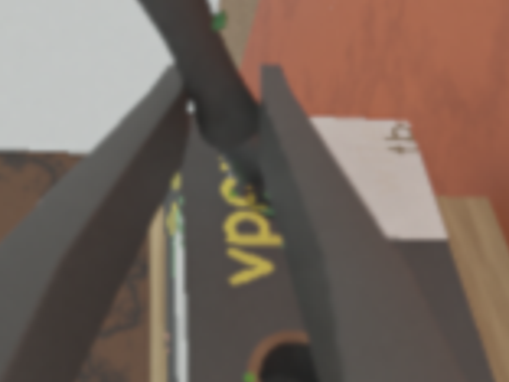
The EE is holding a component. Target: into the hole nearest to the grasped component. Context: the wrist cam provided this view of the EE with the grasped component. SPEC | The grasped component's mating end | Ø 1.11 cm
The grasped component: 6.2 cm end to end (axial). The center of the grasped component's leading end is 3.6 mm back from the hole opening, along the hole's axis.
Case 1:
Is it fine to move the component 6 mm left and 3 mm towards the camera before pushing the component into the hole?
No. That move goes the wrong way. Swing the component's rear end 26° right and 8° away from the camera, pivoting on its tip. Move the component 6 mm right and 3 mm towards the camera. Then guide it straight in.
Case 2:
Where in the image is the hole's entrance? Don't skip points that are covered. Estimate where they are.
x=271, y=196
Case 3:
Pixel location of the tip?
x=252, y=168
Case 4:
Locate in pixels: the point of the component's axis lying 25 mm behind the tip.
x=220, y=98
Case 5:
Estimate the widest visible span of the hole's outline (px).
53 px
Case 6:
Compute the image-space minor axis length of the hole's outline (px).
41 px
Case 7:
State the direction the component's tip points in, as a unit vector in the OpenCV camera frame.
[0.28, 0.75, 0.60]
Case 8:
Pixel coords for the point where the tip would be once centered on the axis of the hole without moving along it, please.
x=274, y=186
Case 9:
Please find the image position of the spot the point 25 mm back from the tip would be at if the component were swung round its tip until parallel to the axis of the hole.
x=272, y=94
